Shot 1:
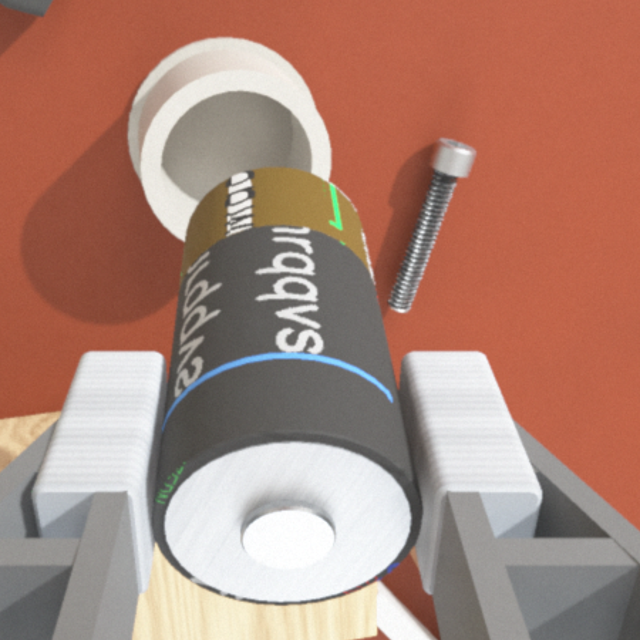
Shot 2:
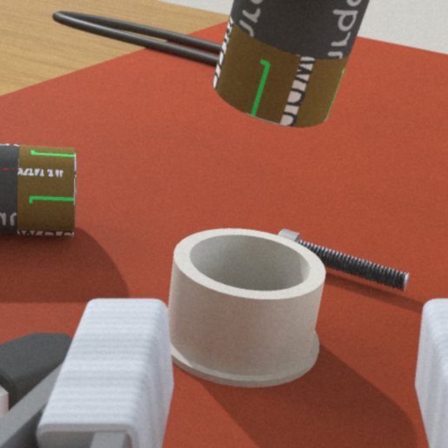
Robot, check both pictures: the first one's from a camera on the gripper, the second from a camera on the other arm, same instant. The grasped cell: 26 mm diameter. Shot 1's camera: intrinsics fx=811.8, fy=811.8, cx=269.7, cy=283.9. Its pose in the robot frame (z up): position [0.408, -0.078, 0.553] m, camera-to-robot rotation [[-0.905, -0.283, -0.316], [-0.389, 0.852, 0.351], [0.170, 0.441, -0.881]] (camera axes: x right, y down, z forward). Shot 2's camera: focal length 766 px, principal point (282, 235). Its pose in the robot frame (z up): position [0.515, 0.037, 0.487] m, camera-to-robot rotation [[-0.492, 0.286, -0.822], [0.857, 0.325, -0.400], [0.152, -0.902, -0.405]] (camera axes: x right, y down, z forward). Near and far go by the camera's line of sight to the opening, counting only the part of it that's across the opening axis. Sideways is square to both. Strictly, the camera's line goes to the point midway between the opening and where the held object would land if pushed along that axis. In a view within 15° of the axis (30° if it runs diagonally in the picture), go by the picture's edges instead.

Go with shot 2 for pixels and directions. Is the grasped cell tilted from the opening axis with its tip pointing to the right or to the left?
Left
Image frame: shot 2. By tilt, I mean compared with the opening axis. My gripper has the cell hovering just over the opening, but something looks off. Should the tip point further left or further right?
Further right.
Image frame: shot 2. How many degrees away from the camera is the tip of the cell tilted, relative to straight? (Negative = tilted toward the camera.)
9°
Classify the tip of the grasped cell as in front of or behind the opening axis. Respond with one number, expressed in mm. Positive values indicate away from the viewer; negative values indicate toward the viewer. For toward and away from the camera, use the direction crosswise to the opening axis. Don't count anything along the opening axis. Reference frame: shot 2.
0
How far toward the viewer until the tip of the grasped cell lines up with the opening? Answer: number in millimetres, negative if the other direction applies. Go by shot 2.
0
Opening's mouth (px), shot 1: (237, 167)
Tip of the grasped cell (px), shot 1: (274, 245)
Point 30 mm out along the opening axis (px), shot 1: (263, 227)
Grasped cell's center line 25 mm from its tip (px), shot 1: (279, 357)
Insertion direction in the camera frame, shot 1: [-0.17, -0.44, 0.88]
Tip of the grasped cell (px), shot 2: (270, 98)
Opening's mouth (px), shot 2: (250, 260)
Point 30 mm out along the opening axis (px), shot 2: (268, 140)
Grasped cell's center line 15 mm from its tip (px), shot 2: (290, 33)
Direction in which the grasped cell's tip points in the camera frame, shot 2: [-0.28, 0.80, 0.54]
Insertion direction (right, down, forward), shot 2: [-0.15, 0.90, 0.40]
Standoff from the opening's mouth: 39 mm
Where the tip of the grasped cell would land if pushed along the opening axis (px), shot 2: (246, 260)
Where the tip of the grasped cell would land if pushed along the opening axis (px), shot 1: (237, 162)
